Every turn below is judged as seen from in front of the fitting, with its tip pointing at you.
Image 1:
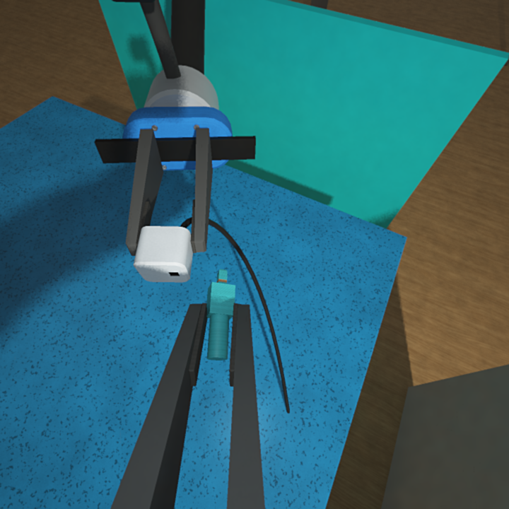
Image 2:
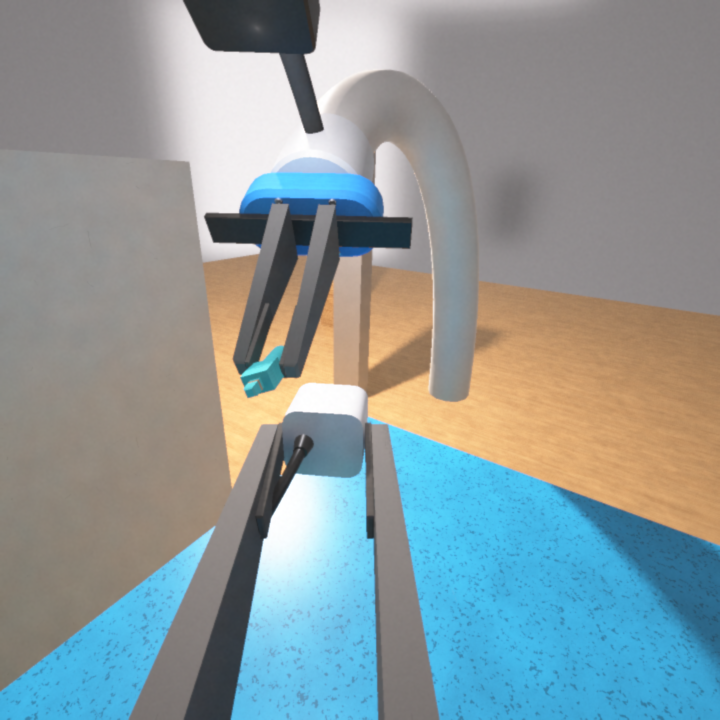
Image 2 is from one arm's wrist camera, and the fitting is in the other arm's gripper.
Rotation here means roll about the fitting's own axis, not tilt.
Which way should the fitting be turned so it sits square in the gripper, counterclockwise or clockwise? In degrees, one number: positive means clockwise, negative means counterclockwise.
18.9
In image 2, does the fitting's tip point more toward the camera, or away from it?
Toward
